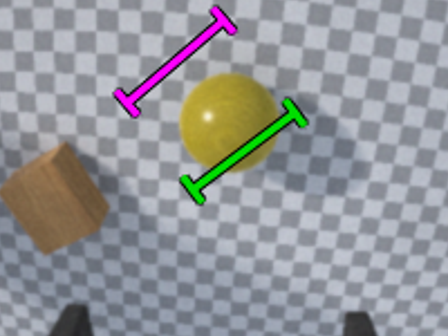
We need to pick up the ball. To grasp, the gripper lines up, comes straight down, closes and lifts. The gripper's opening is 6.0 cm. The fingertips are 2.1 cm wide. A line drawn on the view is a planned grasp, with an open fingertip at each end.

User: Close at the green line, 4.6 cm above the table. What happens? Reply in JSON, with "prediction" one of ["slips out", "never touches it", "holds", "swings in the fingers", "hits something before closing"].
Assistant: {"prediction": "slips out"}
